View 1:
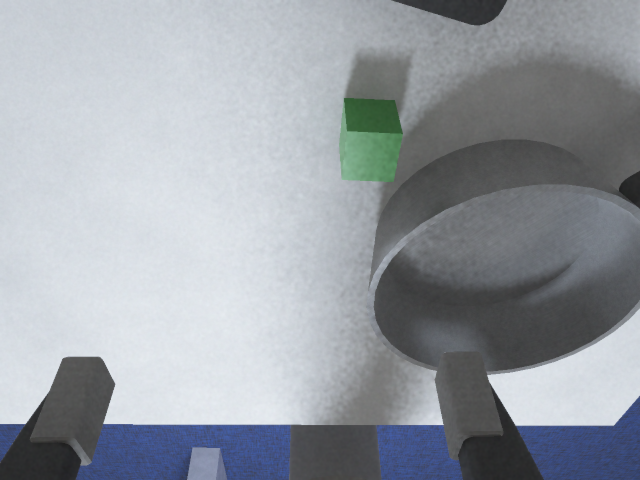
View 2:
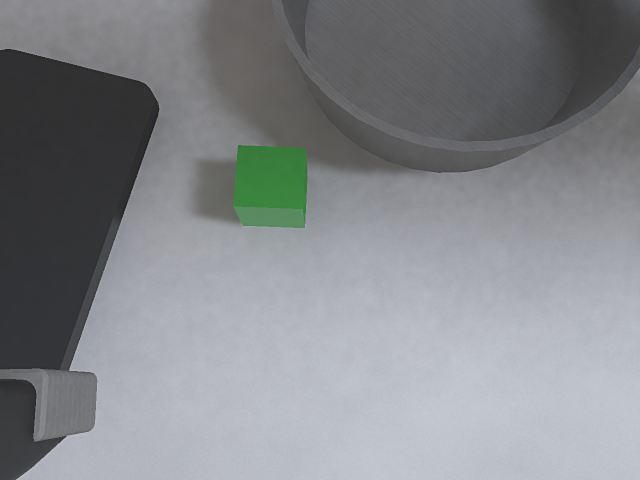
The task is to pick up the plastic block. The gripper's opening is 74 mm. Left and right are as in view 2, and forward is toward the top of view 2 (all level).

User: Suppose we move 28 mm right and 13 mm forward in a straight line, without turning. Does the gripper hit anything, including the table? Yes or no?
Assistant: No
